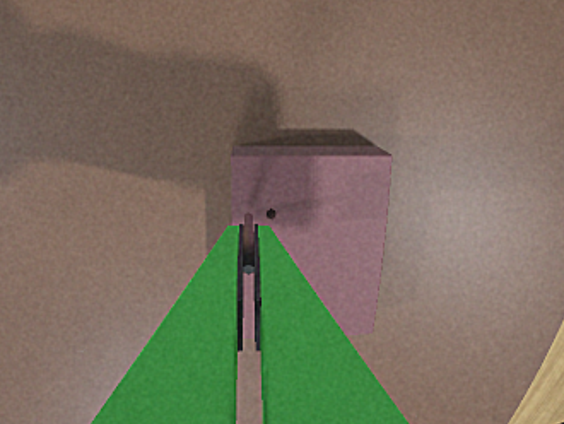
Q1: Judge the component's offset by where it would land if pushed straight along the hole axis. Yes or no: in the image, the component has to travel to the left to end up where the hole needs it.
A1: No
